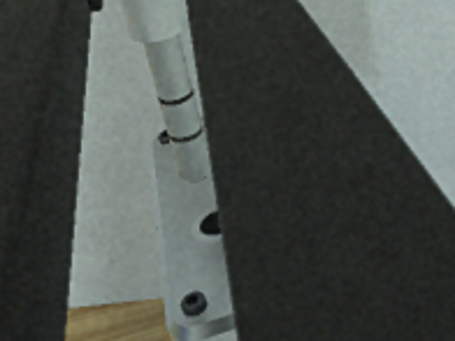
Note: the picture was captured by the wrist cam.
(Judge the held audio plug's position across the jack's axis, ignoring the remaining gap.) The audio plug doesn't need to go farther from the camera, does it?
No, it doesn't.
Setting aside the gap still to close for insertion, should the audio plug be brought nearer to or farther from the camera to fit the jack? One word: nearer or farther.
nearer
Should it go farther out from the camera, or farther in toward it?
Farther in toward the camera, 4 mm.
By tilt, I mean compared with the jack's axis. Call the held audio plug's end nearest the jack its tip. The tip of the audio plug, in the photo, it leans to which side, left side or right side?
left
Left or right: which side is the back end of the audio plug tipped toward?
Right
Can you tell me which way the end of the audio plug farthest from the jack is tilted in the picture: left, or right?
Right
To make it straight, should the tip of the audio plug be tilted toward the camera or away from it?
The tip should be tilted 4° toward the camera.
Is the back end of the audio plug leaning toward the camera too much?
Yes
